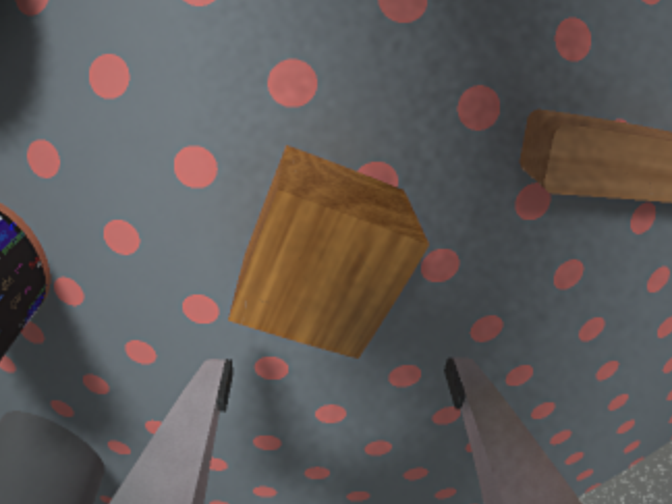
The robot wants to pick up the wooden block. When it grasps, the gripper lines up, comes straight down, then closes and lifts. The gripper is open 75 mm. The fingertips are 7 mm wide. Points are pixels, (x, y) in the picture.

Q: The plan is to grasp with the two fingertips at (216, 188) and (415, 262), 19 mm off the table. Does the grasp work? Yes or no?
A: Yes
